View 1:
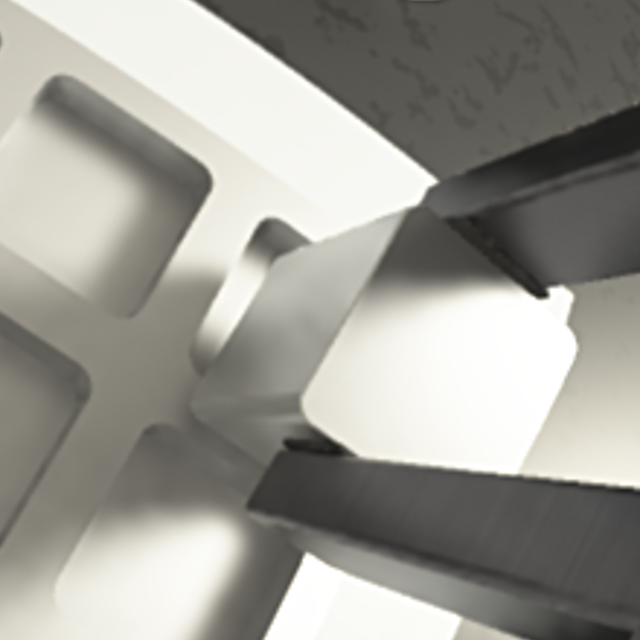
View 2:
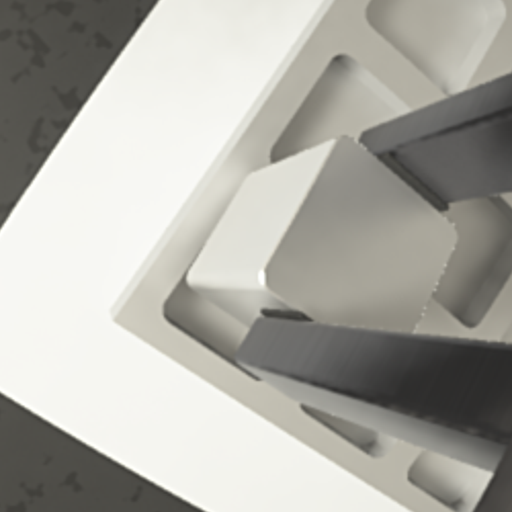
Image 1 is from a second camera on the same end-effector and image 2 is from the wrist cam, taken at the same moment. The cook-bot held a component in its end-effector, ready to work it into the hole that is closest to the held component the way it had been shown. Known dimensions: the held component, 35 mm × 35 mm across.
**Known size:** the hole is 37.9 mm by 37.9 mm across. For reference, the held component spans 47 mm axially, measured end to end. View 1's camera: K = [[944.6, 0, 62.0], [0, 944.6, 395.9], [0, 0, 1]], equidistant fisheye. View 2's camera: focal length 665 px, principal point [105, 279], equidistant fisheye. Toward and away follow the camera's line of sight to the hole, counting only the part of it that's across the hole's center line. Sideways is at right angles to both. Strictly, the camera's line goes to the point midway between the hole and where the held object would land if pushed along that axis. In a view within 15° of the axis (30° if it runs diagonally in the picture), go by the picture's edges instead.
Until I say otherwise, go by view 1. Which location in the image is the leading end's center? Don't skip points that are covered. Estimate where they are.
[310, 381]
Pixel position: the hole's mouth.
[306, 338]
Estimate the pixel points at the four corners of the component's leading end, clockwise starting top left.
[282, 247], [423, 355], [334, 513], [183, 409]
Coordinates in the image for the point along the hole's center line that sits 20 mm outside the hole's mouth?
[362, 306]
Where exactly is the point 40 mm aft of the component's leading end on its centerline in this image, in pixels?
[424, 374]
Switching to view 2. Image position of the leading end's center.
[271, 262]
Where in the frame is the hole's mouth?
[254, 294]
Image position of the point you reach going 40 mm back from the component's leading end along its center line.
[350, 256]
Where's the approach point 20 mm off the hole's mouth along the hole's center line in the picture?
[277, 312]
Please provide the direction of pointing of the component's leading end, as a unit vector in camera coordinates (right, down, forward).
[-0.17, 0.01, 0.99]
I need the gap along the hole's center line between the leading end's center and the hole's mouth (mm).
4 mm
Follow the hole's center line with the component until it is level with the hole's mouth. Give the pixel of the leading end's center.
[266, 259]
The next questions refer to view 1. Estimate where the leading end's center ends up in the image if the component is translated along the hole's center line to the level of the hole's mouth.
[298, 386]
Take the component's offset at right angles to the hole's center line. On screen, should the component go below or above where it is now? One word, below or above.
above
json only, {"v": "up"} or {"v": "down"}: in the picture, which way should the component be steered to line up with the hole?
{"v": "up"}
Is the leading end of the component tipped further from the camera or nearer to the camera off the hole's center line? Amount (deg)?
further, 10°
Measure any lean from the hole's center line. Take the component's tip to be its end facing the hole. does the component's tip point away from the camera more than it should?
yes
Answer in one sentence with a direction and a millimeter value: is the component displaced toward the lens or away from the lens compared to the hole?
It is displaced 6 mm toward the lens.
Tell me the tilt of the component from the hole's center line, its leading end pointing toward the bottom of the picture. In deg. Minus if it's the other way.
-8
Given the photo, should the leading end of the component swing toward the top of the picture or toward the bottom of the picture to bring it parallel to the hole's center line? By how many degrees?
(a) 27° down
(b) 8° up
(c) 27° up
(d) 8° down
d
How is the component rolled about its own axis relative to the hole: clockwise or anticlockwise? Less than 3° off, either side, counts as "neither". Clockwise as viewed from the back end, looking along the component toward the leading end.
neither
